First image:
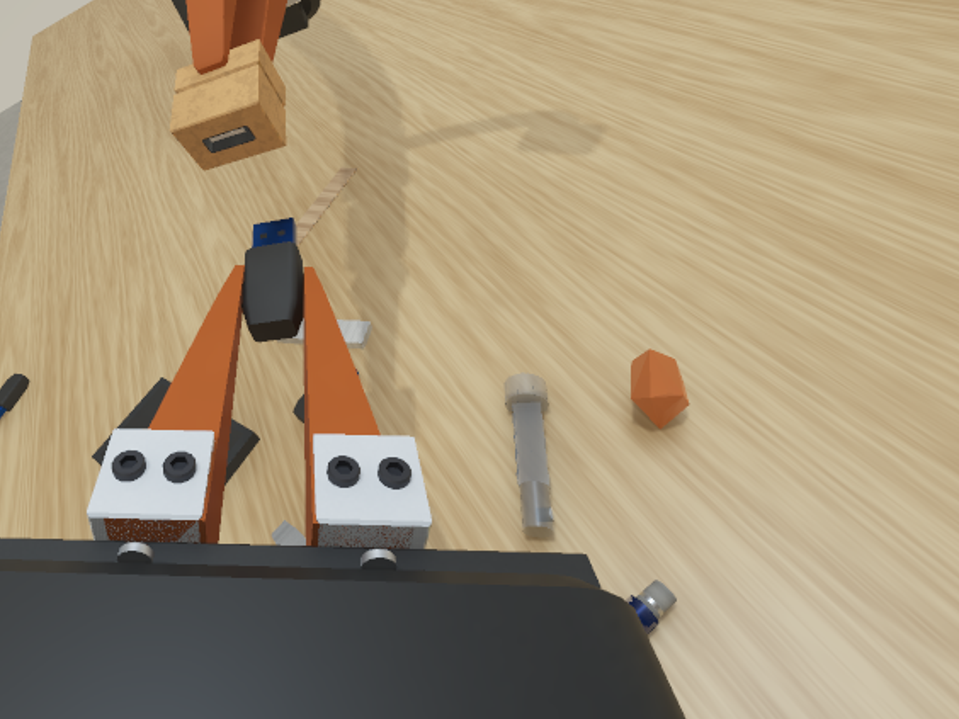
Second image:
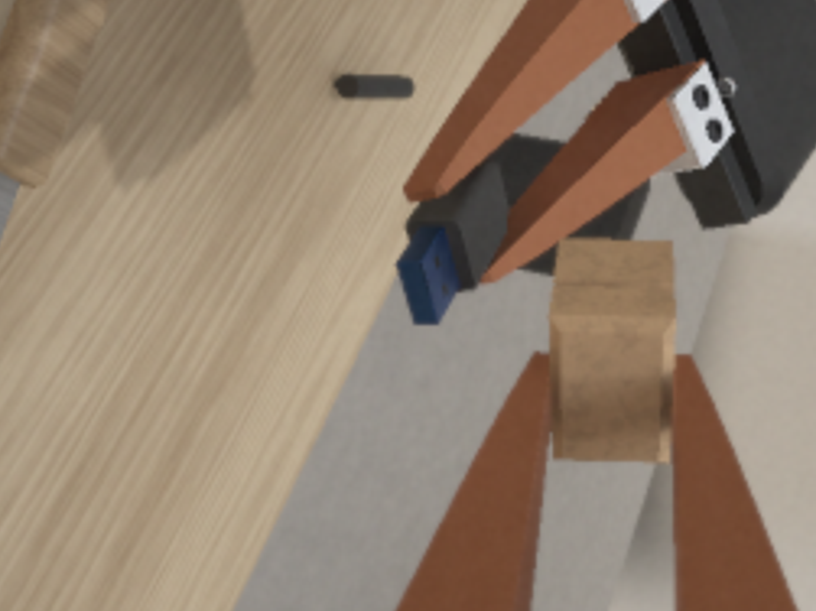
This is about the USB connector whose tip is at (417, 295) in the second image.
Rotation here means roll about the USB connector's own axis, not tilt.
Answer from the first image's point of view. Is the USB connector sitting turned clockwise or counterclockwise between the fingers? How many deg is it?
15° counterclockwise
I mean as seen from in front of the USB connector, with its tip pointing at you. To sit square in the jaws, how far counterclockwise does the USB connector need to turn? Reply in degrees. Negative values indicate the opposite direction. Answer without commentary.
15
